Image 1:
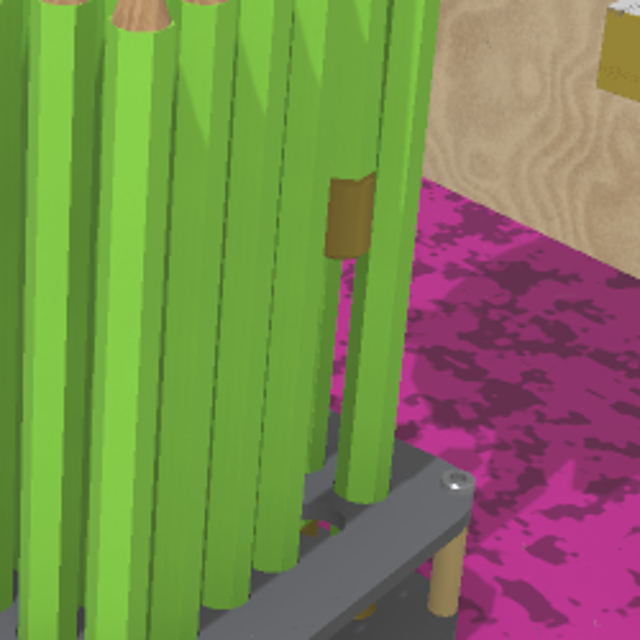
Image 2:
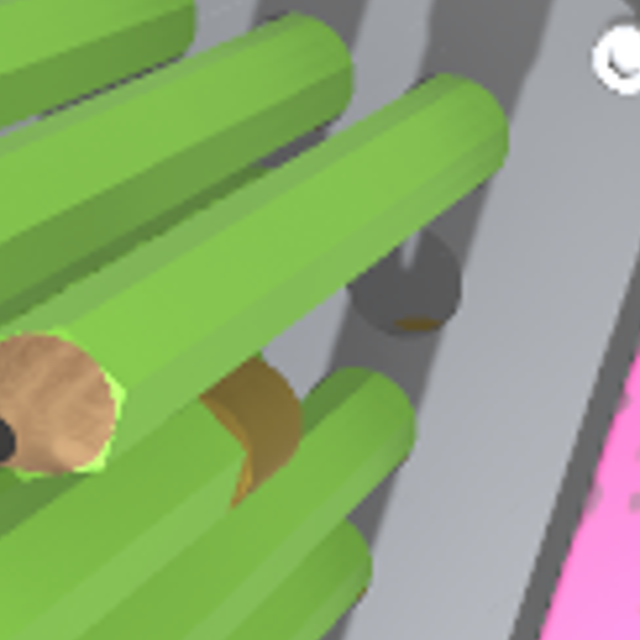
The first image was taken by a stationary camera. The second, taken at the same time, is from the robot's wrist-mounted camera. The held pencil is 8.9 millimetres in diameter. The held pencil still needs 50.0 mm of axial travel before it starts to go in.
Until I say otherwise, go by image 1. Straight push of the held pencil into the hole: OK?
Yes. It's lined up and straight, so push it straight in.
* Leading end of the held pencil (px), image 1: [340, 249]
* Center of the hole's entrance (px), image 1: [316, 520]
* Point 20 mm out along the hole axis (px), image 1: [326, 415]
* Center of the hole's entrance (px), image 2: [404, 281]
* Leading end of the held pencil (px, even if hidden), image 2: [241, 414]
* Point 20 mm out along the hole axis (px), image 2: [345, 327]
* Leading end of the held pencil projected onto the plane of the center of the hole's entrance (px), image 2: [404, 282]
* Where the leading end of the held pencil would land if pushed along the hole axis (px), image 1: [316, 520]
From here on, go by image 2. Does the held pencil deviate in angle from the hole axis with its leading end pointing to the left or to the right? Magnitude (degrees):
Right, 1°
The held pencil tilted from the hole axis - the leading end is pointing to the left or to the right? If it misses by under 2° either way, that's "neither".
neither
